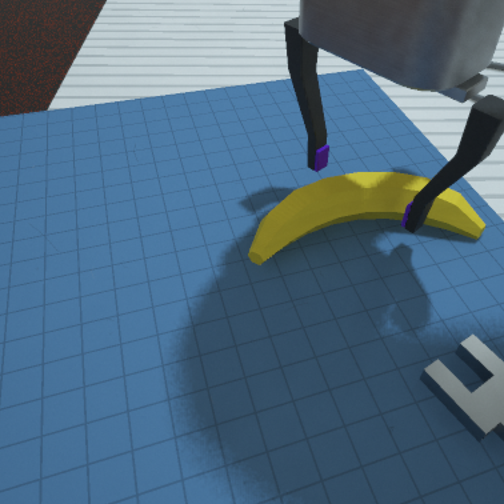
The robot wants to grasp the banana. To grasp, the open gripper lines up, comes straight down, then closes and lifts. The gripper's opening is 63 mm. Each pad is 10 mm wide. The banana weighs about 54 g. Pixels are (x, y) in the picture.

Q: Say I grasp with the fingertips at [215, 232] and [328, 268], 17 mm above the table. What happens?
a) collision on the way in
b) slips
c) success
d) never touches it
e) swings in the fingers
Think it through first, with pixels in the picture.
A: Way in: clear.
Between the pads: nothing. They close 6 mm short of it.
Answer: d
